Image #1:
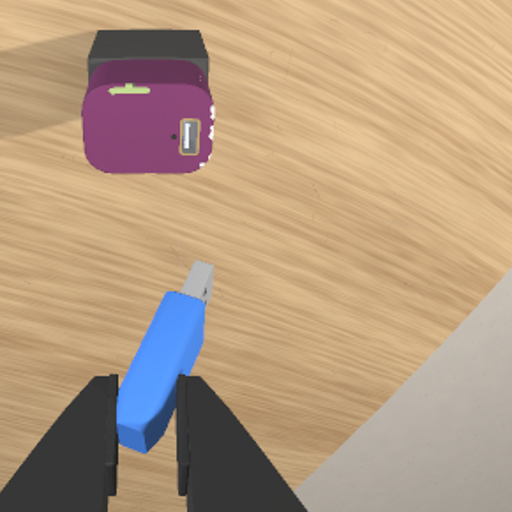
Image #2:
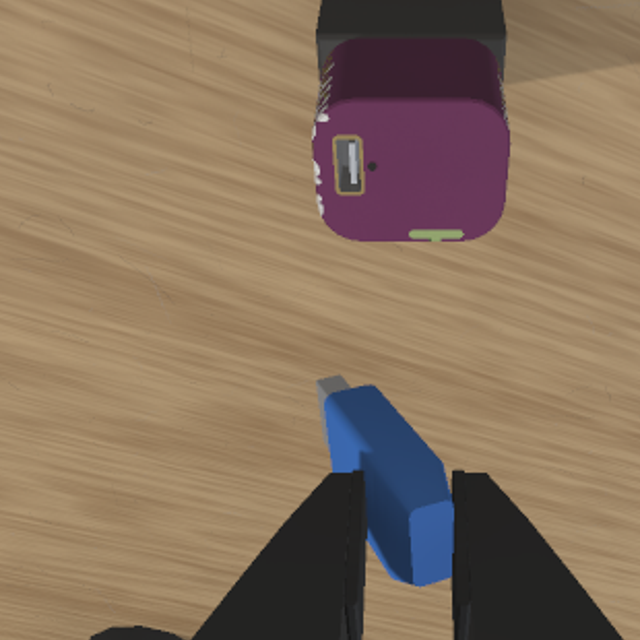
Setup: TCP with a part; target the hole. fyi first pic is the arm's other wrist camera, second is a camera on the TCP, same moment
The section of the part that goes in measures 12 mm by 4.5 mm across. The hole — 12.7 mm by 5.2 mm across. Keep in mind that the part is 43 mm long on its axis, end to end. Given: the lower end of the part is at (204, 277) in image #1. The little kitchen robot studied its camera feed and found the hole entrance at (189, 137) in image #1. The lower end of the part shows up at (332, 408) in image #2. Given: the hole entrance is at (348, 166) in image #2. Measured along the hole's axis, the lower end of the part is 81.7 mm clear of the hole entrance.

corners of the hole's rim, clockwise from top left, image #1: (182, 120), (198, 120), (196, 153), (181, 153)
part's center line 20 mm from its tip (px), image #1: (173, 345)
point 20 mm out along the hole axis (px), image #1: (193, 161)
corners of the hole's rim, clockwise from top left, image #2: (335, 138), (358, 138), (361, 192), (339, 192)
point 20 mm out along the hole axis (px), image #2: (344, 213)
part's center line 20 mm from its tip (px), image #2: (372, 463)
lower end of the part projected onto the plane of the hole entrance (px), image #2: (353, 164)
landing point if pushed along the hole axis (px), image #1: (186, 138)
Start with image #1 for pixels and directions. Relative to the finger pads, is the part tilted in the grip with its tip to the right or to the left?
right
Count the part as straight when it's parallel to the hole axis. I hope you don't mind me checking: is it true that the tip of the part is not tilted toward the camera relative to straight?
No
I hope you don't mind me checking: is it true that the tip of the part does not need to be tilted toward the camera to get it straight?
Yes
